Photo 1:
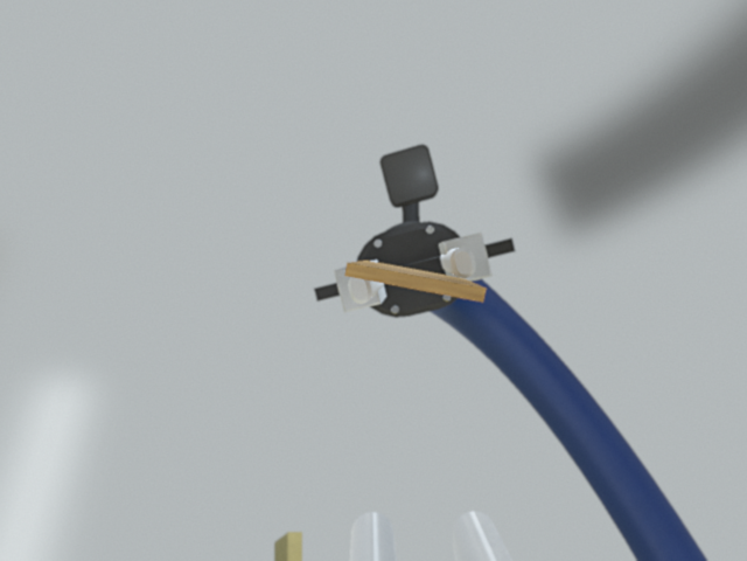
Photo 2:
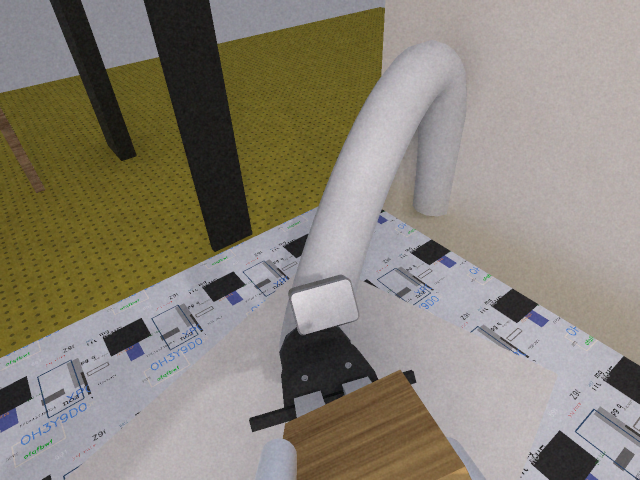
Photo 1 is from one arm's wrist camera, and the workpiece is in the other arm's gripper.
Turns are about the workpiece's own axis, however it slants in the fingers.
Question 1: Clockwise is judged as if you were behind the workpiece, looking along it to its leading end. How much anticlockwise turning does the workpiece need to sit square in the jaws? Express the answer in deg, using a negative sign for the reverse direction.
-25
